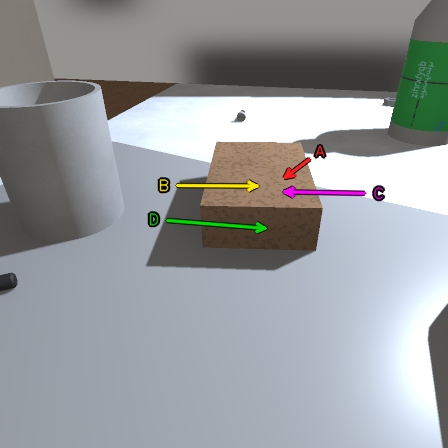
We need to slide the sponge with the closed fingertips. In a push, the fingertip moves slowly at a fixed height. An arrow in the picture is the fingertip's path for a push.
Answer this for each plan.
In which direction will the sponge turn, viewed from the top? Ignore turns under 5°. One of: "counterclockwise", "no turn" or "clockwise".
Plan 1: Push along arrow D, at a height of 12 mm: counterclockwise
